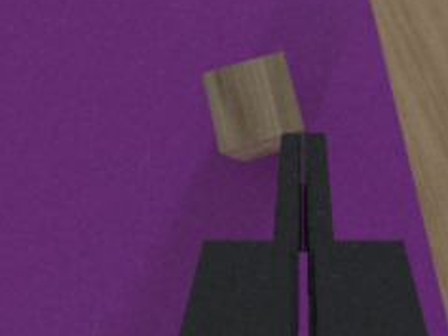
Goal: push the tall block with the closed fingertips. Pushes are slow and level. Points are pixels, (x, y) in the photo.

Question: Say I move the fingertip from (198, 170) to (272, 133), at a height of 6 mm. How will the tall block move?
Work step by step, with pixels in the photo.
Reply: In the photo, it goes mostly right.
The center of mass is at (261, 114). Projected to the push's height, it's at (266, 122).
The push's line passes below the center of mass.
Pushing right, below the center of mass, turns it counterclockwise.
Answer: It slides, and turns counterclockwise by about 20° (seen from above).
